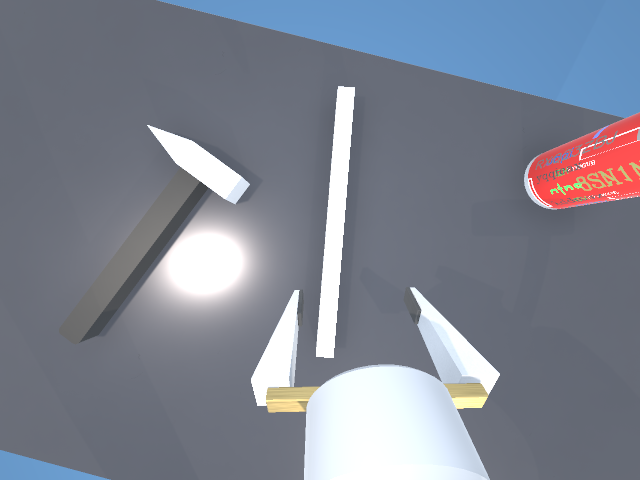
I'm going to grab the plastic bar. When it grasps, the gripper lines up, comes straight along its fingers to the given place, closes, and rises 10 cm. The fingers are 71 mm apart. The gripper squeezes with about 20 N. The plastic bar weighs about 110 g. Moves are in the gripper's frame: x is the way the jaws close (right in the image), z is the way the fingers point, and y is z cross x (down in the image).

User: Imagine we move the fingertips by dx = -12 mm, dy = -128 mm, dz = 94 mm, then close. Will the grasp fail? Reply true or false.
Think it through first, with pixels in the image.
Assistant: Open fingertips: [286, 92] and [375, 90]
Their height above the table: 81 mm
Way in: clear.
Between the pads: nothing. They close 62 mm short of it.
Answer: true

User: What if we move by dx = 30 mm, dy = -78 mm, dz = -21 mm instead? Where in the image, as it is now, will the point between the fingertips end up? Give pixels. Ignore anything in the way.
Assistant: [433, 194]

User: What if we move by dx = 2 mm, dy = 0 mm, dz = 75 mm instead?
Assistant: [345, 242]

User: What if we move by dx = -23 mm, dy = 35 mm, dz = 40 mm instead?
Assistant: [321, 295]

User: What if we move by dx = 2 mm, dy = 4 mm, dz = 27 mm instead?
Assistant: [351, 275]
